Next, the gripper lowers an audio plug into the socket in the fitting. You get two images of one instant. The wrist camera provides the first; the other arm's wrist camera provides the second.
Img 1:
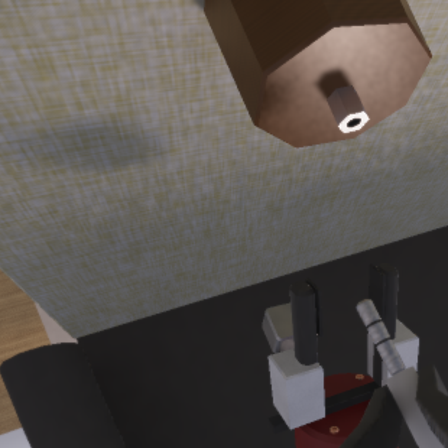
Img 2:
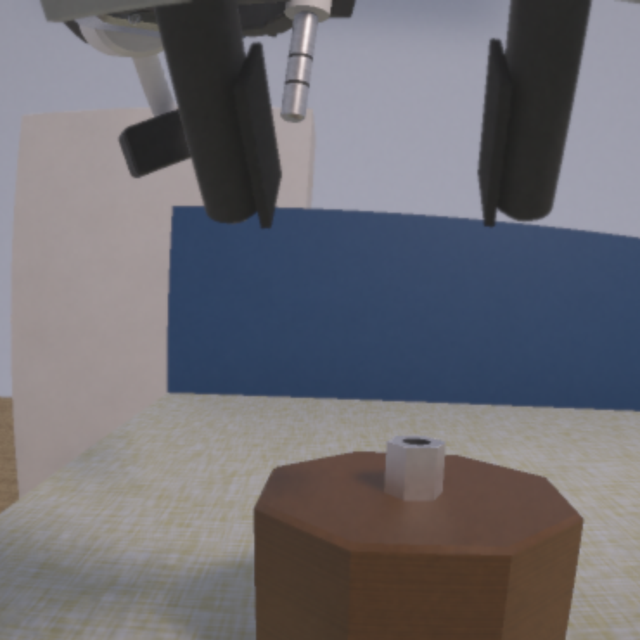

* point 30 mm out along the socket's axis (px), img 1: (382, 184)
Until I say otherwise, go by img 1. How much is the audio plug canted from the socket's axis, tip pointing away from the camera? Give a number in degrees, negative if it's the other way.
1
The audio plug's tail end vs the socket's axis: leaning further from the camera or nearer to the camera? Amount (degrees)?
1 deg nearer
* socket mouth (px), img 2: (416, 441)
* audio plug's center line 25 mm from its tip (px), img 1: (393, 361)
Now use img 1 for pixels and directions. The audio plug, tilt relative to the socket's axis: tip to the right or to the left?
left
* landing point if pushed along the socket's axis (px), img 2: (277, 425)
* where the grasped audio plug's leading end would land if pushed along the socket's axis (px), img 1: (280, 117)
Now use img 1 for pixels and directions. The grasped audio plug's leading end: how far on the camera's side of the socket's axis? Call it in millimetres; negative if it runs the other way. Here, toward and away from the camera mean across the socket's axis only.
25.5
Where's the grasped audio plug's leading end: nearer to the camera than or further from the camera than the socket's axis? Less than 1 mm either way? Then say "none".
nearer
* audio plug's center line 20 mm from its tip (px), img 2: (302, 48)
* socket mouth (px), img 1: (353, 122)
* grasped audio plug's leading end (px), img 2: (292, 120)
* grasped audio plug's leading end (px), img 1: (362, 301)
